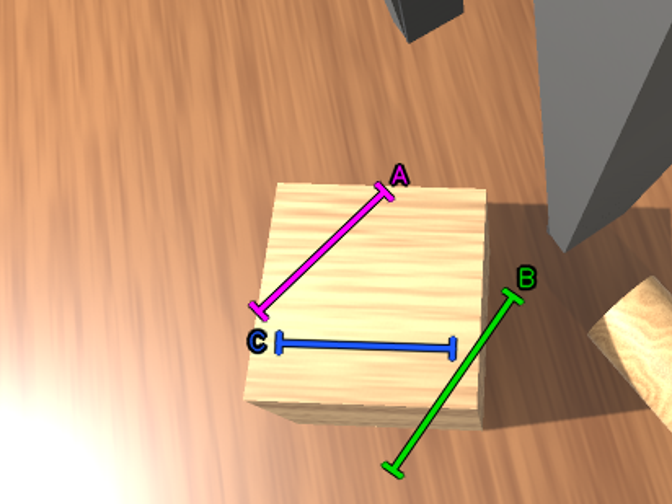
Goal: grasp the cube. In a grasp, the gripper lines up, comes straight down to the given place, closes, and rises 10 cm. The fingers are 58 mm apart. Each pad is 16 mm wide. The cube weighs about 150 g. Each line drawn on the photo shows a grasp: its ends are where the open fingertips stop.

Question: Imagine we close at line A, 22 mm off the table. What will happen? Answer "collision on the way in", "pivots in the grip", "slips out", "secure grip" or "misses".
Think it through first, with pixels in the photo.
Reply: Open fingertips: (258, 311) and (384, 191)
Way in: clear.
The fingers overlap it by 41 mm from their tips.
They meet a corner or a slope.
That's too steep for friction to hold.
Answer: slips out
